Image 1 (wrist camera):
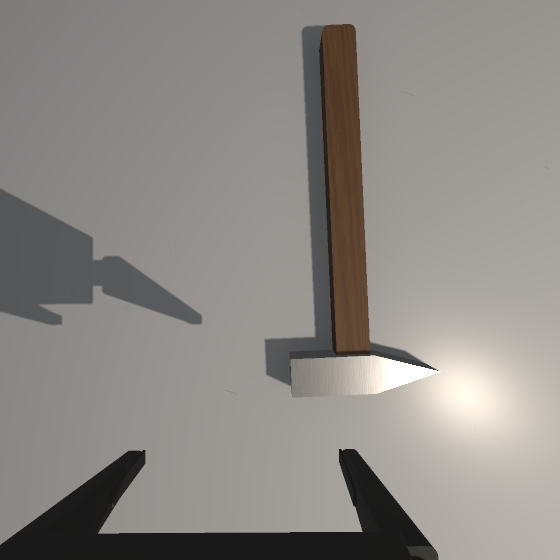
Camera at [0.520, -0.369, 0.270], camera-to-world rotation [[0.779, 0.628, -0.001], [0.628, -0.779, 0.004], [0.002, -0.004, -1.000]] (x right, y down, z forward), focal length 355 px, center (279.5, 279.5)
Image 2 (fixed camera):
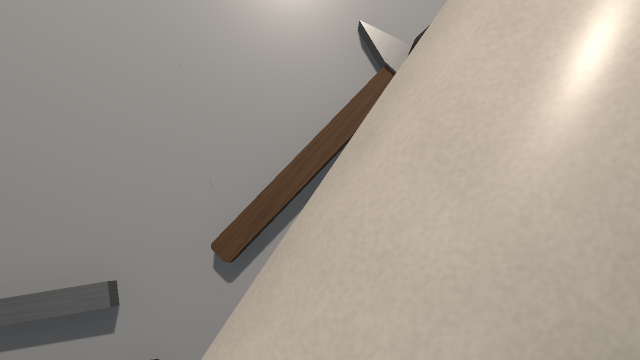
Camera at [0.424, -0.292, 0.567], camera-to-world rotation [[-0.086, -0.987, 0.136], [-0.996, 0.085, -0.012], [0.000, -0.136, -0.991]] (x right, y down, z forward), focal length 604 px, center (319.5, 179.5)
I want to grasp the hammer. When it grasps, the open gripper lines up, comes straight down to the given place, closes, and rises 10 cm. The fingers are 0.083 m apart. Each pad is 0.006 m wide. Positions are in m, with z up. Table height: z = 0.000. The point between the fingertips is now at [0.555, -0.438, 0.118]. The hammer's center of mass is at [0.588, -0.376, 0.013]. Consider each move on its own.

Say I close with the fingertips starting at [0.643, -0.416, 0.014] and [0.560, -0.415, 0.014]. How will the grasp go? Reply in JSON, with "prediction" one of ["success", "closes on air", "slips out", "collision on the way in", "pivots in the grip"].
{"prediction": "slips out"}

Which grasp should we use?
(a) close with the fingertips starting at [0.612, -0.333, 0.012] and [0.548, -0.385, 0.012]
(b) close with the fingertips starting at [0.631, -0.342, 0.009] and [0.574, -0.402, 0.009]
(a)

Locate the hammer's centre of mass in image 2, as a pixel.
[393, 80]

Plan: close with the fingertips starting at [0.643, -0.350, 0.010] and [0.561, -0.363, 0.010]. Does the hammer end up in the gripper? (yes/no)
no

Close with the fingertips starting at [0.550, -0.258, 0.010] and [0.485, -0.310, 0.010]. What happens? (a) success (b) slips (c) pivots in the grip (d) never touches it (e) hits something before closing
c

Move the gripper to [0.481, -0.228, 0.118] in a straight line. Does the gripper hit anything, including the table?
No

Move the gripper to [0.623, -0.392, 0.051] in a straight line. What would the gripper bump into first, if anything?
Nothing

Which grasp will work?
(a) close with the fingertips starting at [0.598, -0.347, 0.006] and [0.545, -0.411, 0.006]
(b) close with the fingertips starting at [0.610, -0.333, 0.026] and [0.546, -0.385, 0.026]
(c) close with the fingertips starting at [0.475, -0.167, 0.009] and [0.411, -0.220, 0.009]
(a)

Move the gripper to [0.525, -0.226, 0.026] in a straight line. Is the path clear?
Yes

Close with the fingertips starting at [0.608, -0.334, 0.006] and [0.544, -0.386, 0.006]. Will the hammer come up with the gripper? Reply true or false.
true
